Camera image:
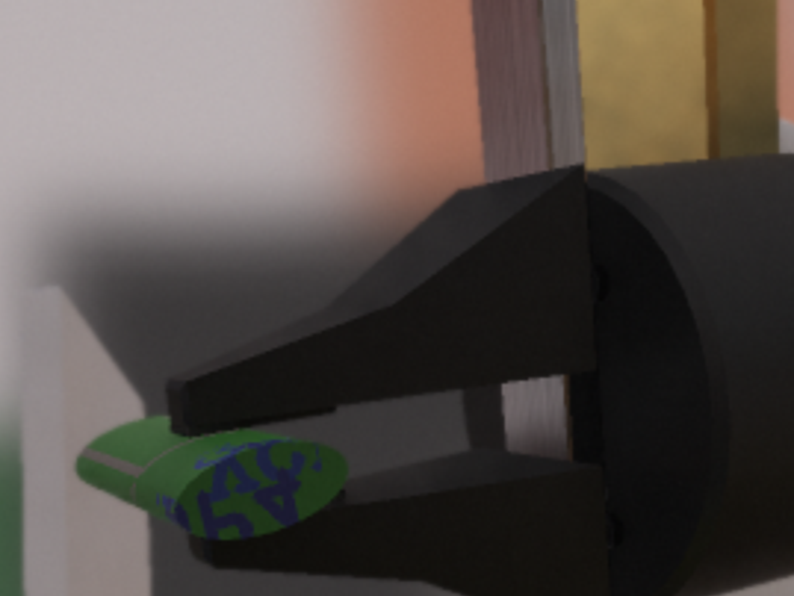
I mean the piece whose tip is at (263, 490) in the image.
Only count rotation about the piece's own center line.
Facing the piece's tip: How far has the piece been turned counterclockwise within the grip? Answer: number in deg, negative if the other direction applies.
+6
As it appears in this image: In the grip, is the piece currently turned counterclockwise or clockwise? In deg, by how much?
6° counterclockwise
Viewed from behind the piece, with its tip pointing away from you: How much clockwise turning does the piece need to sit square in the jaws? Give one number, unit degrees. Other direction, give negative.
-6
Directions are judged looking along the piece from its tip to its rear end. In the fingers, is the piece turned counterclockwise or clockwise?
counterclockwise
